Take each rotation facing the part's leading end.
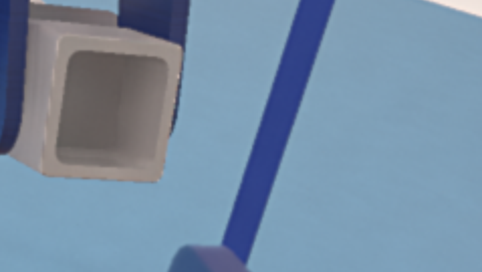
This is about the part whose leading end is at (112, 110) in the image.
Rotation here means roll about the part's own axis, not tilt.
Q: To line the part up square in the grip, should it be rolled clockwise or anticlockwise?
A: anticlockwise
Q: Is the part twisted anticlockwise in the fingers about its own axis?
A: no
